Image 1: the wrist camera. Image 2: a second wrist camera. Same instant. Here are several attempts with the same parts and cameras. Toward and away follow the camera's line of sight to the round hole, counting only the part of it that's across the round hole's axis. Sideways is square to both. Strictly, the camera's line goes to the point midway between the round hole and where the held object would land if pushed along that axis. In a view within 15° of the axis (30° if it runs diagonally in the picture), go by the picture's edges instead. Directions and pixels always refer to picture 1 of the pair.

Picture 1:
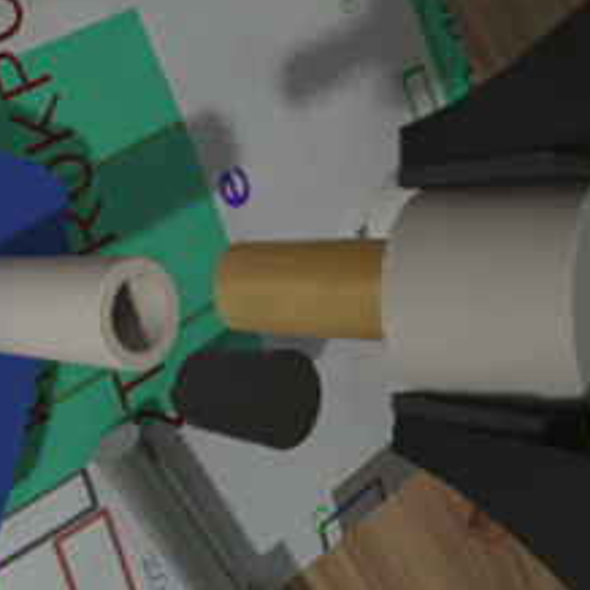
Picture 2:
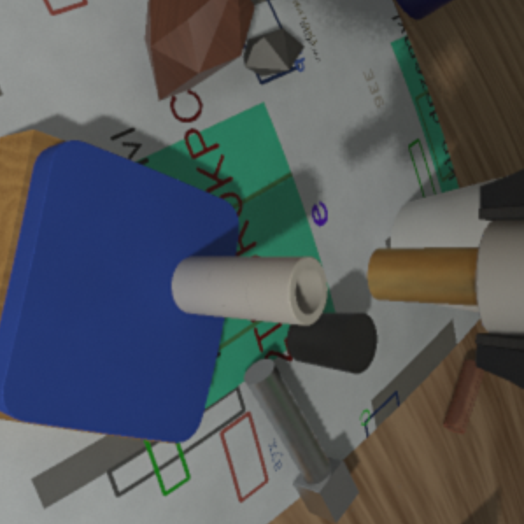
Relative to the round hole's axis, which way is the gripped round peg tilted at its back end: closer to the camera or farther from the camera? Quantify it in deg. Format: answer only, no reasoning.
0.0°
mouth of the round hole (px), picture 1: [140, 313]
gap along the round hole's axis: 25.7 mm

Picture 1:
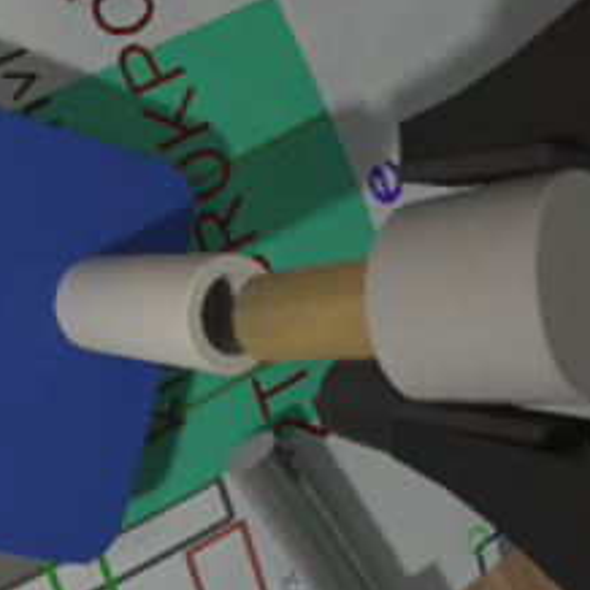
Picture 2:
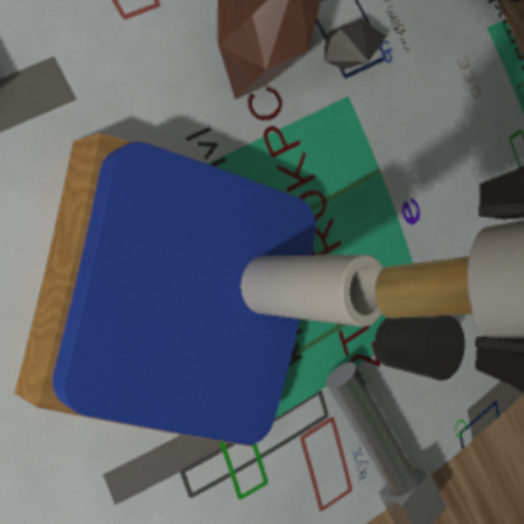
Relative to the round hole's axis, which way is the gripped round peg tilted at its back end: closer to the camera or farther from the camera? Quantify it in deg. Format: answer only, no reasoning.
3.7° farther
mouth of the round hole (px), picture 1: [234, 313]
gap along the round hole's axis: 10.9 mm

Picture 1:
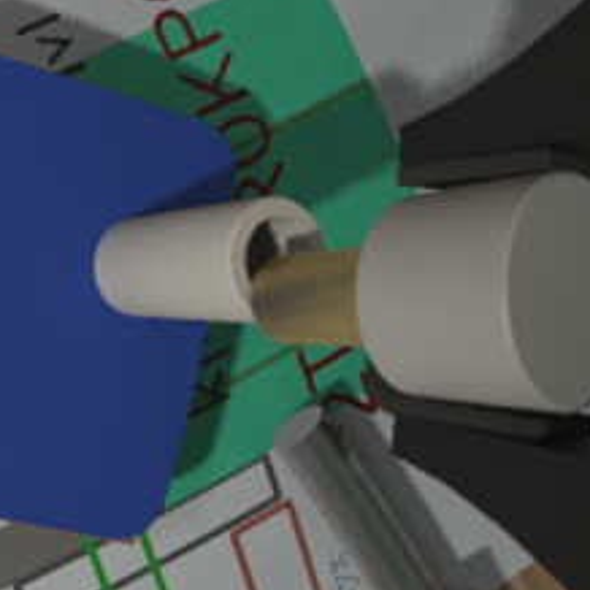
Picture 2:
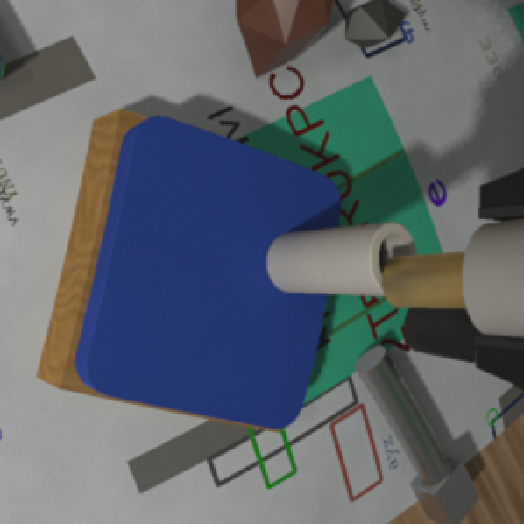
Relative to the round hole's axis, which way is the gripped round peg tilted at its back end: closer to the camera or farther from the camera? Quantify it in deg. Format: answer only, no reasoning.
0.5° closer
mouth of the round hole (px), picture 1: [280, 260]
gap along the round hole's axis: 1.6 mm

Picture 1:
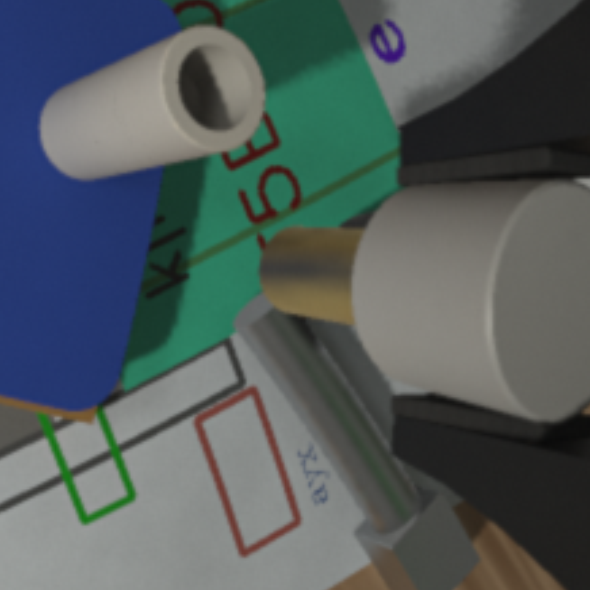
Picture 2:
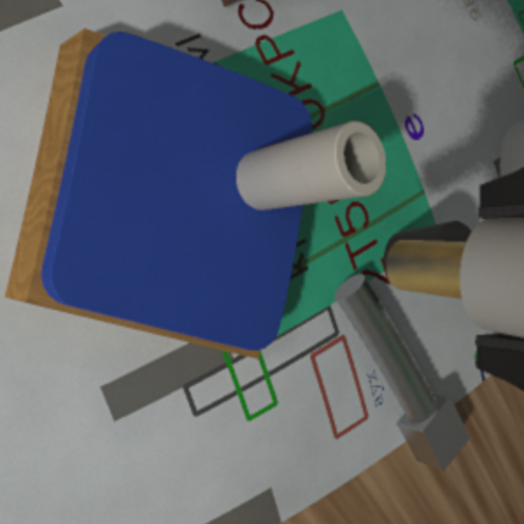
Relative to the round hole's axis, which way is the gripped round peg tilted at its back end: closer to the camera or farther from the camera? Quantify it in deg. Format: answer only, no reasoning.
4.6° closer
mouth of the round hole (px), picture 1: [215, 87]
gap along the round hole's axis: 2.9 mm

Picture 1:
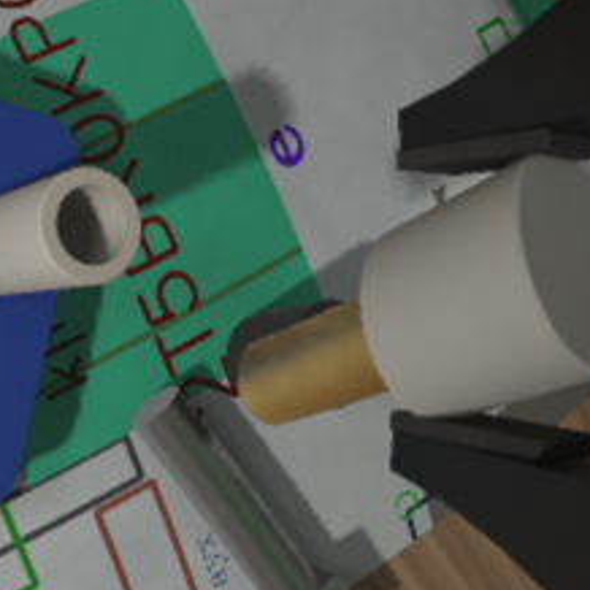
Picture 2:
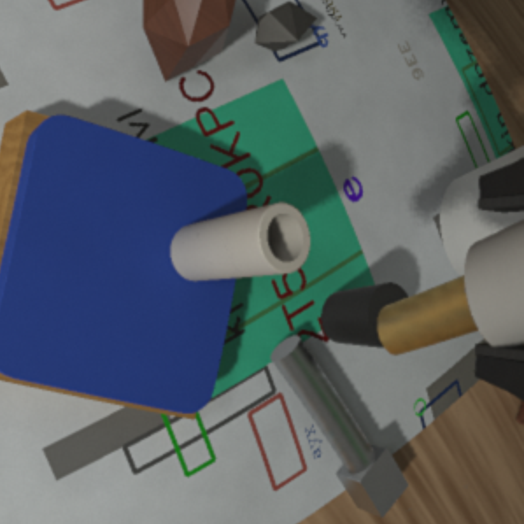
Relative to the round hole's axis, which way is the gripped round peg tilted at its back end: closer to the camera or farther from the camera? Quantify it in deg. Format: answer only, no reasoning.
2.9° farther
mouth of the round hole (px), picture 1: [92, 225]
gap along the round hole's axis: 23.8 mm

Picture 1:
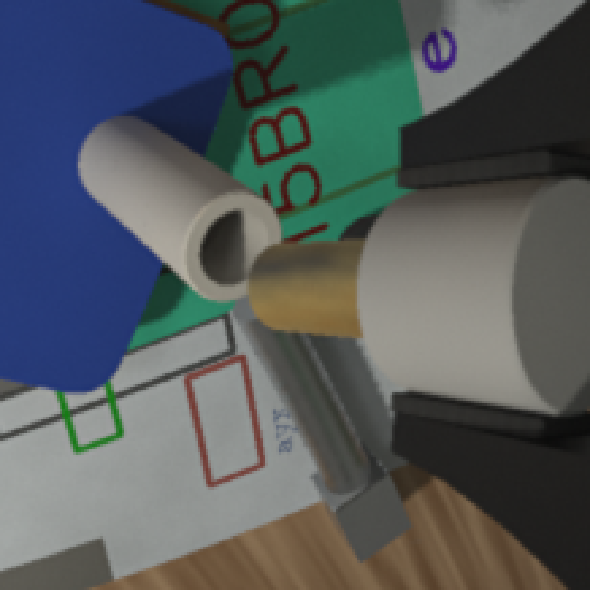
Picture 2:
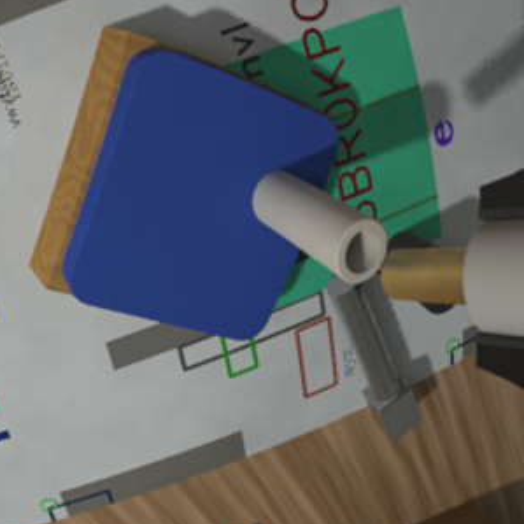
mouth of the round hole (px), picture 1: [234, 248]
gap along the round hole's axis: 16.2 mm
